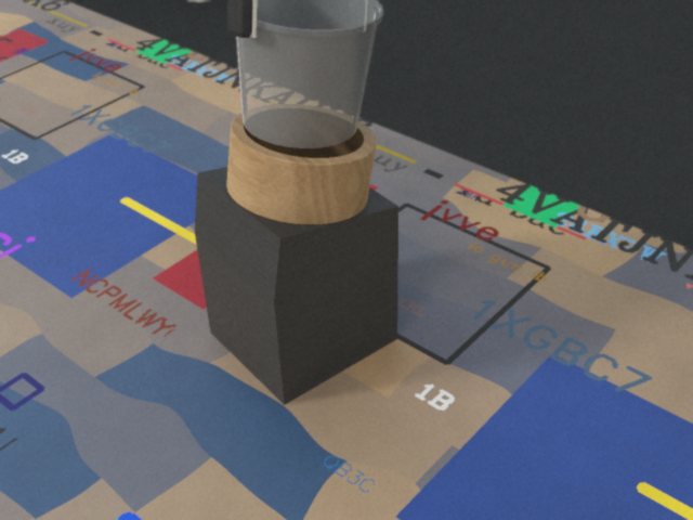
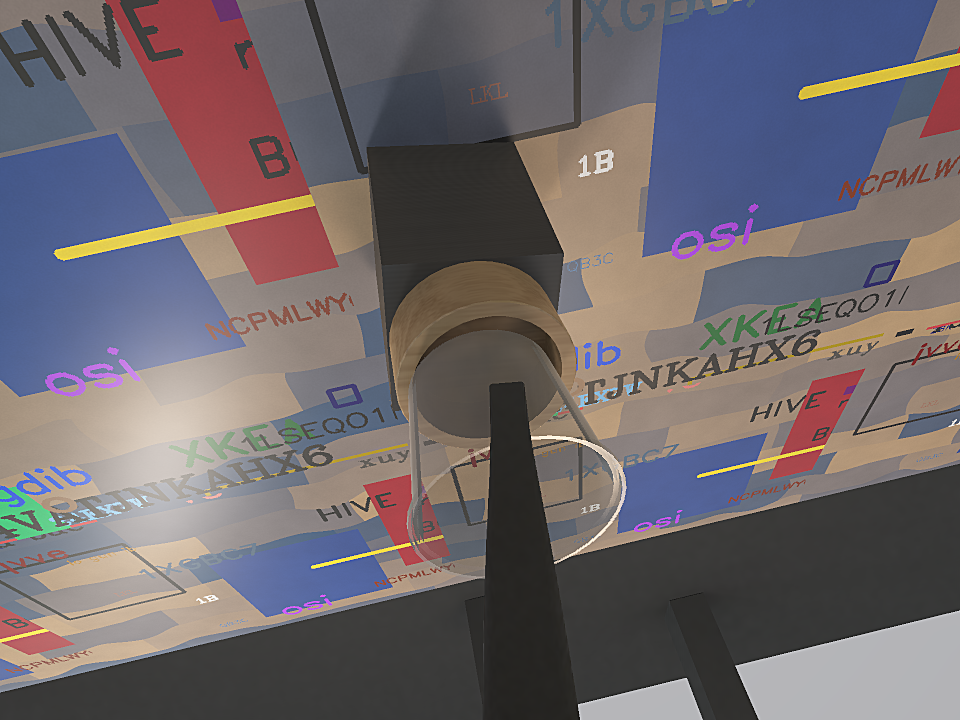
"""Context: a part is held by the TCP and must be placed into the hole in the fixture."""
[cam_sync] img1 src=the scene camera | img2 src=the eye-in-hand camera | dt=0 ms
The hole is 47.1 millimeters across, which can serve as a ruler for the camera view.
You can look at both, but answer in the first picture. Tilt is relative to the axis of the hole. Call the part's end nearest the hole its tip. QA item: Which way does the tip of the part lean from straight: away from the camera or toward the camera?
The tip leans 3° away from the camera.
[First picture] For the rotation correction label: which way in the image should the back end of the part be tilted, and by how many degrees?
Right, 3°
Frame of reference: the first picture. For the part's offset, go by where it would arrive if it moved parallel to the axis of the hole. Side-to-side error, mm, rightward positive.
-2.0 mm
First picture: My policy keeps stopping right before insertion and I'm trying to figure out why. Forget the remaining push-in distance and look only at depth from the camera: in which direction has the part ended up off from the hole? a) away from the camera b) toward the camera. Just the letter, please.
a
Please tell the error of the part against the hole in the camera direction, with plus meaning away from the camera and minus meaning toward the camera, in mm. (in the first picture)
+2.1 mm
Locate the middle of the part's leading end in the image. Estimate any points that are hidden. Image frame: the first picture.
[300, 122]
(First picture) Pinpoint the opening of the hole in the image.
[304, 131]
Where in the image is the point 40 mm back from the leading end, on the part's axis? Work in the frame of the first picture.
[306, 22]
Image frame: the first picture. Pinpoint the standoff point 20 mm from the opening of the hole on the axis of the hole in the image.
[309, 83]
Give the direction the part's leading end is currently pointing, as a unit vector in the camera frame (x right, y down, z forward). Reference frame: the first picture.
[-0.08, 0.83, 0.55]
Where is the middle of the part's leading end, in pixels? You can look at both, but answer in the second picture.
[481, 388]
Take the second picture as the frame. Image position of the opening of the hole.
[488, 381]
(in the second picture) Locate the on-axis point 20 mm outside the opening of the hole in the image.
[503, 424]
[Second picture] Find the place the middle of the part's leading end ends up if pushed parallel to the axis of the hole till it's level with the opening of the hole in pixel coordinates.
[479, 383]
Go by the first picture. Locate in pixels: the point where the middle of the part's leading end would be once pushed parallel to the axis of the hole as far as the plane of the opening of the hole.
[299, 129]
